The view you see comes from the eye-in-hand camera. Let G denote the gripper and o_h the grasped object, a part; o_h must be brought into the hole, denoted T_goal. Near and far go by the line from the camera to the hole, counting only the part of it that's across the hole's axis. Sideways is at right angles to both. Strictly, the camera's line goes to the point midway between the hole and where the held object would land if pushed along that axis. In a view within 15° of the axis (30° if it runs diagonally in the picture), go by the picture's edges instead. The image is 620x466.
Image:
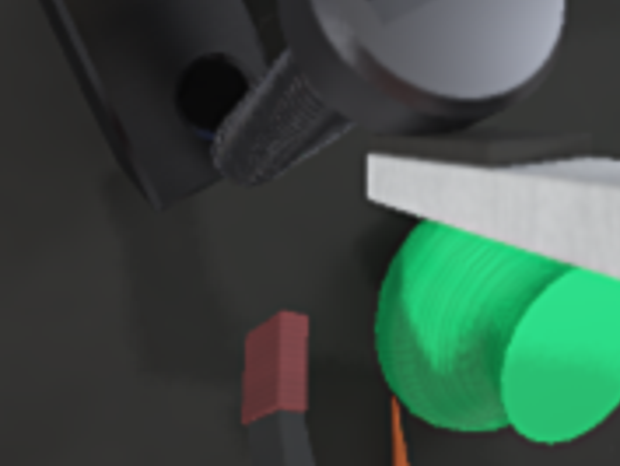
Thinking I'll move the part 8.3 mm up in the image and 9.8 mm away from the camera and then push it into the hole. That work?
Not yet. That move goes the wrong way. Swing the part's tail end 16° down in the image and 12° away from the camera, pivoting on its tip. Shift the part 8.3 mm up in the image and 9.8 mm toward the camera. Then guide it straight in.
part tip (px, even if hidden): (246, 151)
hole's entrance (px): (216, 96)
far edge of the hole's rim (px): (248, 111)
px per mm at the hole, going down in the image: 4.6
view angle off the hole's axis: 16°
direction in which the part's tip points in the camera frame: [-0.23, 0.29, 0.93]
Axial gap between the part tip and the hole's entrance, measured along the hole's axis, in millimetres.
Unclear from this far: roughly 0 to 13 mm. A closer look would help.
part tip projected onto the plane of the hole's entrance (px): (240, 148)
